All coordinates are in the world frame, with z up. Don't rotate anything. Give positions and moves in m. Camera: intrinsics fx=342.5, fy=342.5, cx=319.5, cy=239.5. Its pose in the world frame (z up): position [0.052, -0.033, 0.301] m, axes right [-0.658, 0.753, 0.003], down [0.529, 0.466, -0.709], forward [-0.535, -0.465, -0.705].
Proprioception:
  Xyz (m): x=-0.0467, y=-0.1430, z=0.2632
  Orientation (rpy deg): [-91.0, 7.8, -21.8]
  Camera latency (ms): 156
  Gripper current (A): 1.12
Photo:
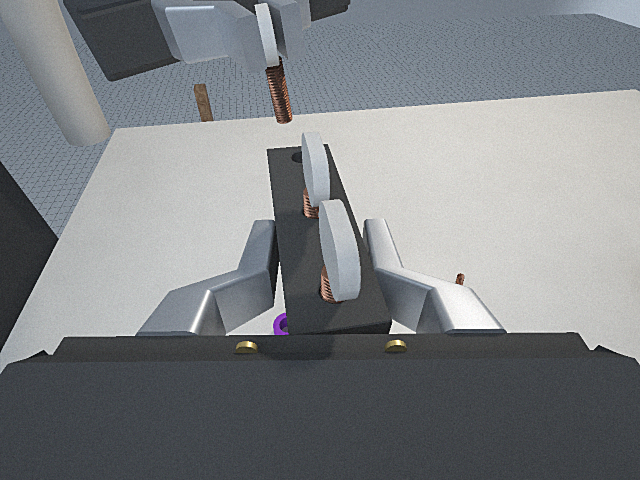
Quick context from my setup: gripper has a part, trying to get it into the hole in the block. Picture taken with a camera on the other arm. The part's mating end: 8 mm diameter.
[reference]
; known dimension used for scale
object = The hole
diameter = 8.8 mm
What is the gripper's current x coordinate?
-0.0467
